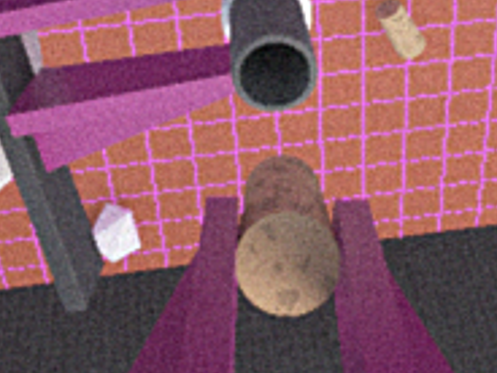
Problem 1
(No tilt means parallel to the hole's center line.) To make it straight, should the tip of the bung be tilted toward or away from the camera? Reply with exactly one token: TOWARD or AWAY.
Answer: TOWARD

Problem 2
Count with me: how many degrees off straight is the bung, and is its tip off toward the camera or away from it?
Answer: 14.4 degrees, away from the camera.

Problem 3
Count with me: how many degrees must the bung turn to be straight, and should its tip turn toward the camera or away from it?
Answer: 14.4 degrees, toward the camera.

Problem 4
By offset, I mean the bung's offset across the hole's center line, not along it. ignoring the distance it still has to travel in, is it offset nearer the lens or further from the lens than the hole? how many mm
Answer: further from the lens, 7.6 mm

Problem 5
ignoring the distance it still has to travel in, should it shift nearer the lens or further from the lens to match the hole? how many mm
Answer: nearer the lens, 7.6 mm

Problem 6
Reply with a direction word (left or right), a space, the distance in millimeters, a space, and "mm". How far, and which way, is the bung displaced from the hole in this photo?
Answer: left 1.5 mm

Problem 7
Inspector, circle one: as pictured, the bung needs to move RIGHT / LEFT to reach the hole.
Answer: Right

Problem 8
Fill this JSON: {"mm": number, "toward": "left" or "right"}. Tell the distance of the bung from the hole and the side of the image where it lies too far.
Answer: {"mm": 1.5, "toward": "left"}
